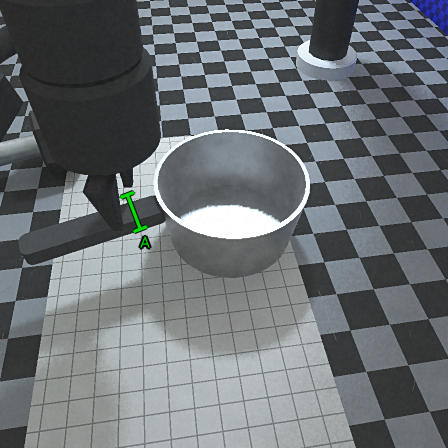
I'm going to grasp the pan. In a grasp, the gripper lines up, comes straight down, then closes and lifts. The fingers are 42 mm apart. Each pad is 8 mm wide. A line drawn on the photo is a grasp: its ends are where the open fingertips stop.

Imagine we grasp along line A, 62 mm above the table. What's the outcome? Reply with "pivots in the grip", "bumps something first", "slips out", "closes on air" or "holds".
pivots in the grip
